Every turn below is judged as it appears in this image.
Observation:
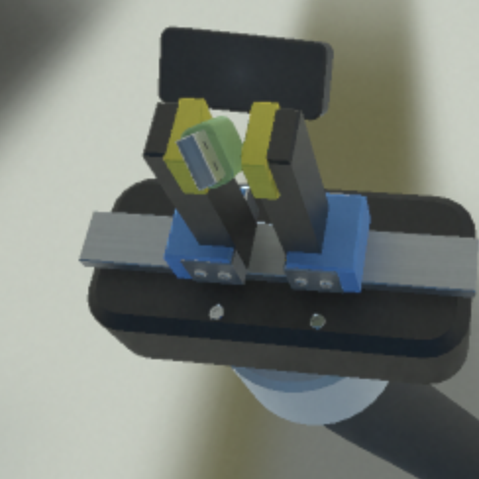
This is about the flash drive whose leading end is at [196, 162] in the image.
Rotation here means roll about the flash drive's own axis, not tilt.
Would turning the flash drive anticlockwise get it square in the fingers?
No

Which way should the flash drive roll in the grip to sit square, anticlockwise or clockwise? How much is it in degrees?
26.0 degrees clockwise

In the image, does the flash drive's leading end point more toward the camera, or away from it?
Toward
